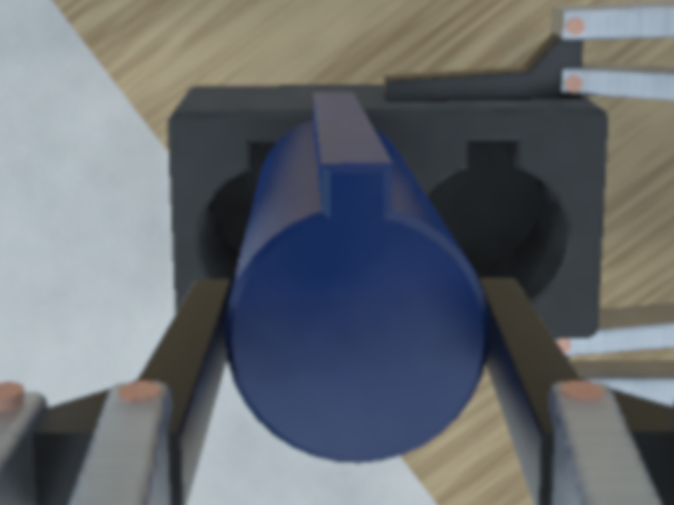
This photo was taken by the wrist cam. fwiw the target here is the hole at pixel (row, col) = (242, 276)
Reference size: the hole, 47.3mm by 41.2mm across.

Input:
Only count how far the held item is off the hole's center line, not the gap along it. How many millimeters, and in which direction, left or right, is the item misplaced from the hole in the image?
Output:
14 mm, right

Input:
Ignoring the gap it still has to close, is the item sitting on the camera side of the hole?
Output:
Yes

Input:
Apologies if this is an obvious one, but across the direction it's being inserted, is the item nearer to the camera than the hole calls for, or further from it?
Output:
nearer

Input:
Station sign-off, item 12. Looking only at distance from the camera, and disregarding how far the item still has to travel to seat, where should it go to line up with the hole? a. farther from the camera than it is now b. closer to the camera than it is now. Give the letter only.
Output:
a

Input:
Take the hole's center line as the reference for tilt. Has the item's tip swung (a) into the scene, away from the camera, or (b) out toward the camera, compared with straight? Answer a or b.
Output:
a

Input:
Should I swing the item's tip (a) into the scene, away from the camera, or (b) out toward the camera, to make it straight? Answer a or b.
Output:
b
